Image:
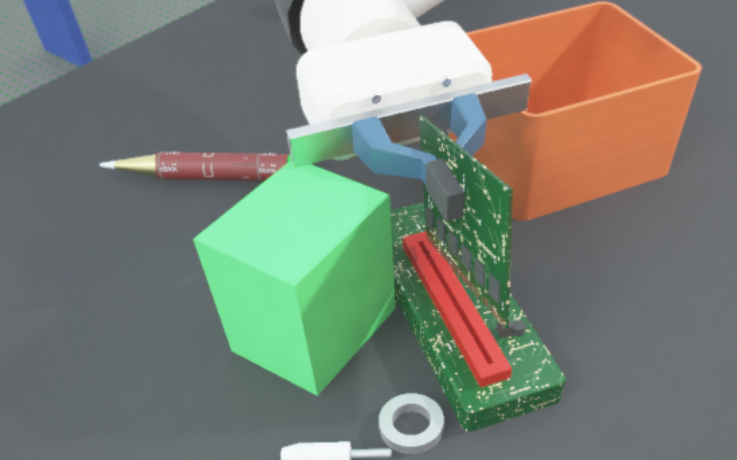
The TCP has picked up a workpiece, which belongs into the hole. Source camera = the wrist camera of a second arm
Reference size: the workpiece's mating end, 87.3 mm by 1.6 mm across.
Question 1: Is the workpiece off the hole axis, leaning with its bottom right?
yes
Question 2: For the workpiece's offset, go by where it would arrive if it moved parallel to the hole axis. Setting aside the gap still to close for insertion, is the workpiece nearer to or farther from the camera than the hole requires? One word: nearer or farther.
nearer
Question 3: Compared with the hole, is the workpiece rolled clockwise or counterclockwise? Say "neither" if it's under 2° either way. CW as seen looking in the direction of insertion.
neither
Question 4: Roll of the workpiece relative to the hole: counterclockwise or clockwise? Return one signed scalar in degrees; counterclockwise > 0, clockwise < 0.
1
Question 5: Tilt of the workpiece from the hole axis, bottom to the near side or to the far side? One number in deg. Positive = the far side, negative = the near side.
-12
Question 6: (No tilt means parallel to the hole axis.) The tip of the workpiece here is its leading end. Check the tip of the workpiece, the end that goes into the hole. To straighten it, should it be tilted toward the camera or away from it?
Away from it
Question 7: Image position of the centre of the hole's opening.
[452, 297]
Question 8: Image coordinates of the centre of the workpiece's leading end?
[463, 279]
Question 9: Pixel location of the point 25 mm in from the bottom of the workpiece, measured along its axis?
[462, 229]
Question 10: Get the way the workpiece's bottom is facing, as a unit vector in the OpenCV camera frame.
[0.06, 0.76, 0.65]
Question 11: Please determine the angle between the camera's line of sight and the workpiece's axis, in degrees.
58
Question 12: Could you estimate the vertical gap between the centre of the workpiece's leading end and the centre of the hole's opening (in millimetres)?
14.1
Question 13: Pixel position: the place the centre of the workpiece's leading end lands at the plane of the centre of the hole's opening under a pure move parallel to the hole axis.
[462, 300]
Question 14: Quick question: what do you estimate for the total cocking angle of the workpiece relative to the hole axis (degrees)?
12
